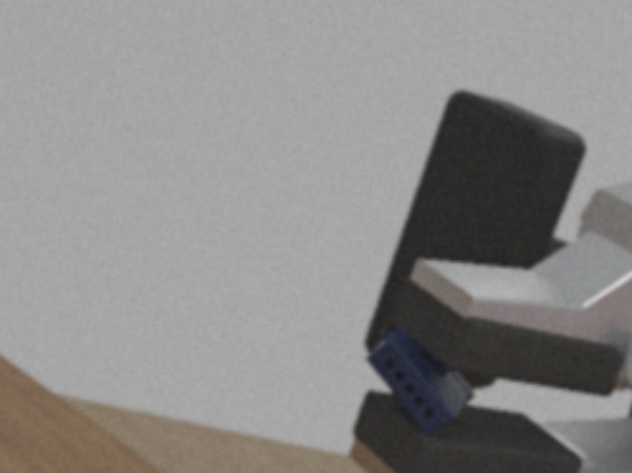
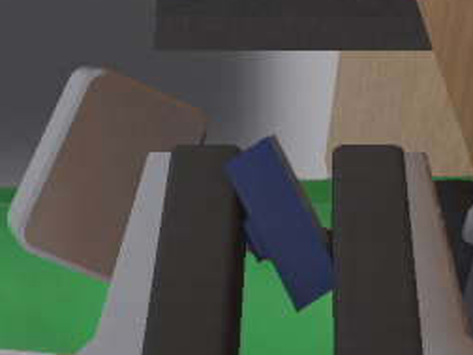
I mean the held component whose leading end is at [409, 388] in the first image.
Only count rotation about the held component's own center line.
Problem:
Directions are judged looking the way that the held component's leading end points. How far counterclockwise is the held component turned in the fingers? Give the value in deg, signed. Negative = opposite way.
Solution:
30

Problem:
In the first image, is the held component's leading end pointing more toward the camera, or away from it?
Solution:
Toward

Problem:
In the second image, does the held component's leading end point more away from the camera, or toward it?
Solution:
Away

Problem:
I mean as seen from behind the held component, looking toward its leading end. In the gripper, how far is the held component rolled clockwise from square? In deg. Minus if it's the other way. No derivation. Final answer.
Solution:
-30

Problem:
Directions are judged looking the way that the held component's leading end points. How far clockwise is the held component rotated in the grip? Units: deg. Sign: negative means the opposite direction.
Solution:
-30
